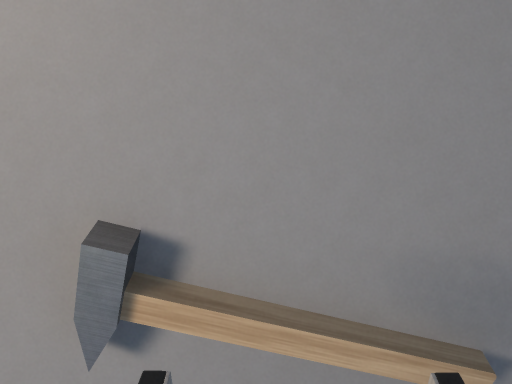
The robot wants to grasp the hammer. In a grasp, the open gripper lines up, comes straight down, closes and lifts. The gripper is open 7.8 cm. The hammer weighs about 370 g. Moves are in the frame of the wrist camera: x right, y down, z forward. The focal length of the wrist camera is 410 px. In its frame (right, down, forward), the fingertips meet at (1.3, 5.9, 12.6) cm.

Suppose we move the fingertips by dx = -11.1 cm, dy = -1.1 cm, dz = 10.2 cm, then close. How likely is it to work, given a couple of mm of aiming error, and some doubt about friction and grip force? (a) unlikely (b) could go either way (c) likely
c
